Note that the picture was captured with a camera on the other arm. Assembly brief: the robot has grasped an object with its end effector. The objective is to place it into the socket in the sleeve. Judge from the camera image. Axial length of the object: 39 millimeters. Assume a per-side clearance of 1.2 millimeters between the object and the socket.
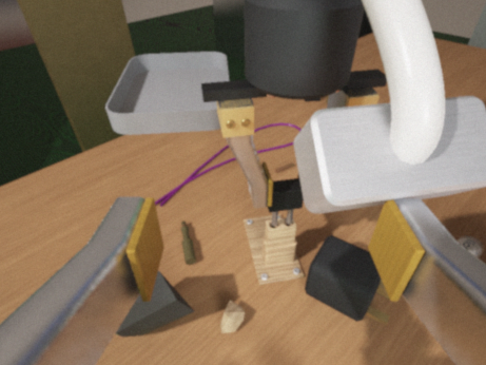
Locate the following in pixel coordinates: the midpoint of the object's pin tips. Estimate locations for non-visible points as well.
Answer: [281, 222]
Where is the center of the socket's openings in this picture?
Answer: [281, 223]
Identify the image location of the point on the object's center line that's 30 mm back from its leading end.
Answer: [284, 195]
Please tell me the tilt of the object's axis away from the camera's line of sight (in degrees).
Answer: 43°
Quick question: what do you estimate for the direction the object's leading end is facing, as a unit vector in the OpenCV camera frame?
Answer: [0.01, 0.74, 0.68]
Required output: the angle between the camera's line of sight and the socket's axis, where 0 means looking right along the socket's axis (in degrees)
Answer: 43°
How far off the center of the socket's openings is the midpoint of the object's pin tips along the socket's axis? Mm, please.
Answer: 2.5 mm
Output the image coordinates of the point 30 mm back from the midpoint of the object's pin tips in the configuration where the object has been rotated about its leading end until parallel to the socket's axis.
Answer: [284, 195]
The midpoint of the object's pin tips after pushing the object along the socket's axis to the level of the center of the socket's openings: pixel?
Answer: [281, 224]
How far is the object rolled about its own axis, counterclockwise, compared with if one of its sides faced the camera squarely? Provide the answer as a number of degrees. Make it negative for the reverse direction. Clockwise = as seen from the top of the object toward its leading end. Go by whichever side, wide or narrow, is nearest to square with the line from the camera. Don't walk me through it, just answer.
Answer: 19
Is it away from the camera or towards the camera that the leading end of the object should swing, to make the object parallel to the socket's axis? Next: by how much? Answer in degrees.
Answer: 0°
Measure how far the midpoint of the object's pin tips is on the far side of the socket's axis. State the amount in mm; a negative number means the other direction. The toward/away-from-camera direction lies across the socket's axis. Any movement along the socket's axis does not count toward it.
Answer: -1.7
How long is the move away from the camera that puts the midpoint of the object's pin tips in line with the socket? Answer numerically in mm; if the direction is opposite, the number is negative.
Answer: 1.7
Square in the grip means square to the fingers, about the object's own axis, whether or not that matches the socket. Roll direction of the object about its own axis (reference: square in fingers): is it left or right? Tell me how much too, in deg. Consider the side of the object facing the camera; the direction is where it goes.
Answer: 0°
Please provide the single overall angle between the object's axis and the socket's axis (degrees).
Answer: 0°
